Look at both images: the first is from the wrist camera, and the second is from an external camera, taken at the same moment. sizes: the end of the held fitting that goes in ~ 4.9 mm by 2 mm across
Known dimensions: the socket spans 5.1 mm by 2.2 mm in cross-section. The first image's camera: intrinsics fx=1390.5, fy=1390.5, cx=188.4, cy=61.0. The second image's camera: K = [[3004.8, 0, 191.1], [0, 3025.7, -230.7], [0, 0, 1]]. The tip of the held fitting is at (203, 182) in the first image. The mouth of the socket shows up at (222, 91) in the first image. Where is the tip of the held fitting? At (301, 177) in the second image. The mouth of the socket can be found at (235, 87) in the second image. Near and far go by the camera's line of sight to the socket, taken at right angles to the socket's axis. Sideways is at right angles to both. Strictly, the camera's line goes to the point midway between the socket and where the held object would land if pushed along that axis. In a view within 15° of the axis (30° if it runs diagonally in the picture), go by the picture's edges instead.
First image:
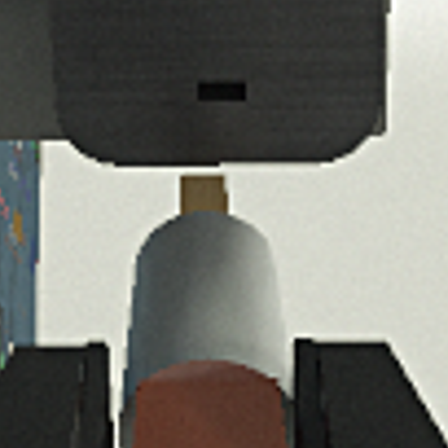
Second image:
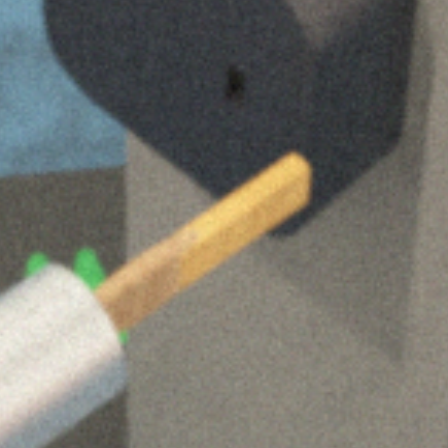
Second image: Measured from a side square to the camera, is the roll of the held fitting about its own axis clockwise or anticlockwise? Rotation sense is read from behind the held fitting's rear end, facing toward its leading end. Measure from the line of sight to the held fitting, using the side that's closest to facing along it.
anticlockwise

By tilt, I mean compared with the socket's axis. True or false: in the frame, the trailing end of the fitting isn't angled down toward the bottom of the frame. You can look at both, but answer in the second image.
True

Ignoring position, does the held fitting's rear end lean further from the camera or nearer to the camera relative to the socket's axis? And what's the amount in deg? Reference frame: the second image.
3° further

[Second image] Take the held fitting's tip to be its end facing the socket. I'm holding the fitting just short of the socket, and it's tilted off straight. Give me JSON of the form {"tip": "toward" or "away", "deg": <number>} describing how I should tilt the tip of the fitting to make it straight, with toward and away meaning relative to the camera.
{"tip": "away", "deg": 3}

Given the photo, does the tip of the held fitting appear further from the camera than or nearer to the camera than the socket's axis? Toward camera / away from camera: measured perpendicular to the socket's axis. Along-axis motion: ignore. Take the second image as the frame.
nearer

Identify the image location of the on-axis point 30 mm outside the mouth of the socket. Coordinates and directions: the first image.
(229, 215)

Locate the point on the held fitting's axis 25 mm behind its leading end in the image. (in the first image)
(205, 272)

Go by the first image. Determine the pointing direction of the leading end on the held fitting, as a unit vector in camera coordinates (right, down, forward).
[0.00, -0.25, 0.97]

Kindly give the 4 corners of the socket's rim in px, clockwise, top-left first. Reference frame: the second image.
(227, 61), (245, 75), (244, 112), (225, 98)

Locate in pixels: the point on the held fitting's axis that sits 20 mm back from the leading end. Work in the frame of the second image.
(125, 299)

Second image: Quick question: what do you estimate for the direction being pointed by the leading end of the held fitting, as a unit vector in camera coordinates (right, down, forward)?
[0.76, -0.45, 0.47]

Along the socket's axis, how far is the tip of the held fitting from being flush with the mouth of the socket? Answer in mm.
2.0 mm

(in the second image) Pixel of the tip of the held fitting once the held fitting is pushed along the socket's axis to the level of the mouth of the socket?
(316, 164)

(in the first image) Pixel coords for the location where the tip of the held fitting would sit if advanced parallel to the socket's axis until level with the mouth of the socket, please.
(203, 174)
